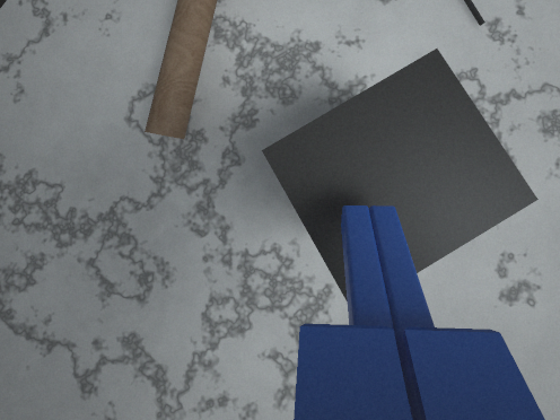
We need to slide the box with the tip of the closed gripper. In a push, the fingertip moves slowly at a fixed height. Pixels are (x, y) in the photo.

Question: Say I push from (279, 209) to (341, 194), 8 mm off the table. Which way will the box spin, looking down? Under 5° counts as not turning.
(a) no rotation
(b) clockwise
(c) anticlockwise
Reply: c
